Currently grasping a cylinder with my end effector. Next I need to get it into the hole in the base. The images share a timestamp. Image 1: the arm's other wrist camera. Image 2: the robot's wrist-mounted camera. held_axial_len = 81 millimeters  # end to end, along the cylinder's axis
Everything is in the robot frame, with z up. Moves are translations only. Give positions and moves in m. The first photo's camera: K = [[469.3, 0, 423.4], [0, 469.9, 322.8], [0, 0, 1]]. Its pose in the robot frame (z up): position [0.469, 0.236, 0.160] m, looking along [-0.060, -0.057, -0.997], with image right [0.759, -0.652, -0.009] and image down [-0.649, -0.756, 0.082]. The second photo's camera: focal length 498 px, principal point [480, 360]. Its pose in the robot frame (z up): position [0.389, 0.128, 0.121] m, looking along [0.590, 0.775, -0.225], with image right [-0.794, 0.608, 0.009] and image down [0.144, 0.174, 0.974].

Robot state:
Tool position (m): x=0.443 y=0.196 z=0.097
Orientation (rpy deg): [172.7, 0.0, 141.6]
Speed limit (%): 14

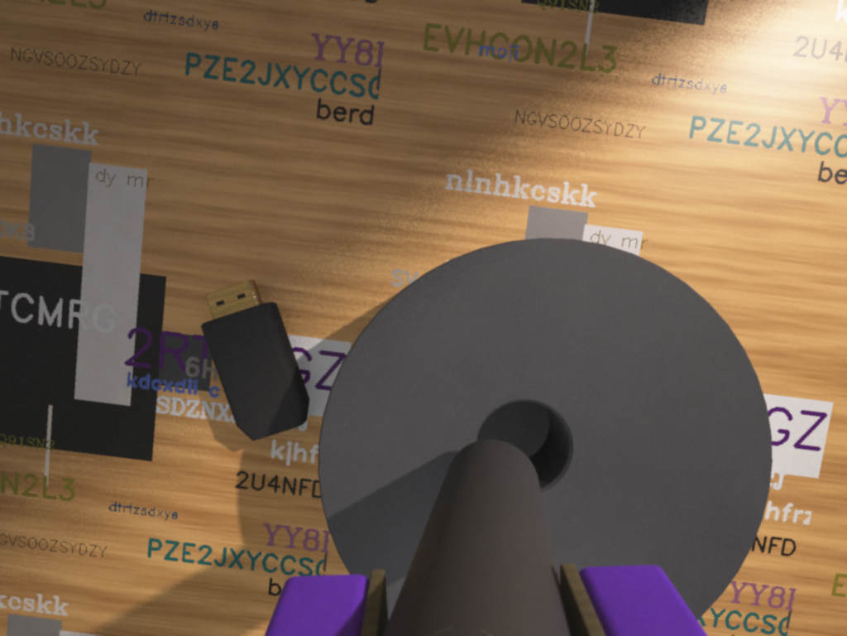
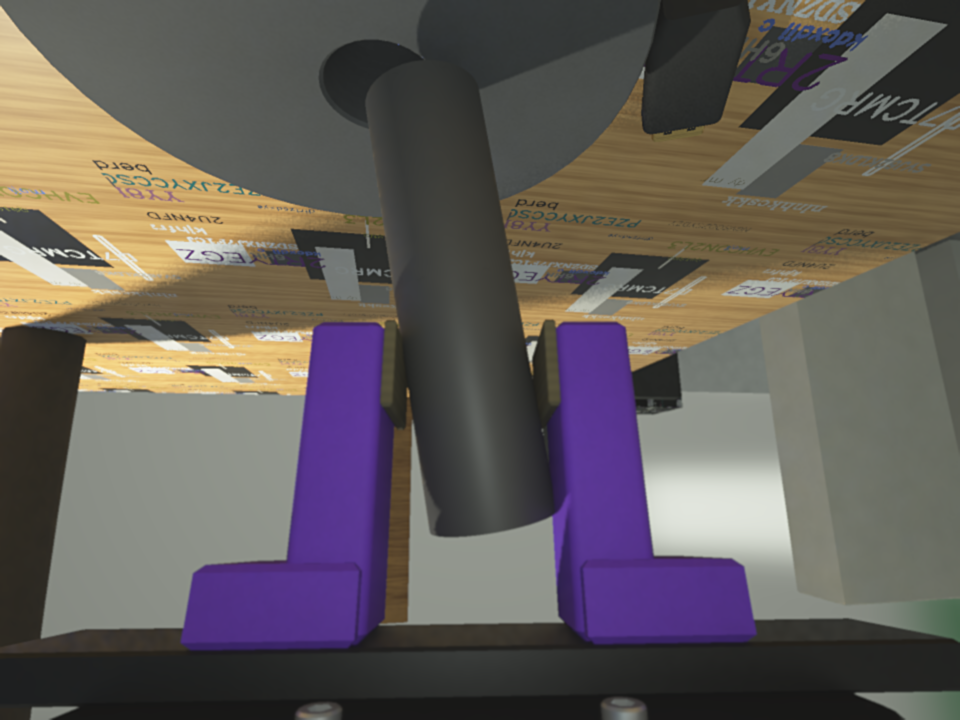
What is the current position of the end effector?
x=0.443 y=0.196 z=0.097

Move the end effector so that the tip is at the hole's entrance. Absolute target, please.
x=0.454 y=0.195 z=0.089
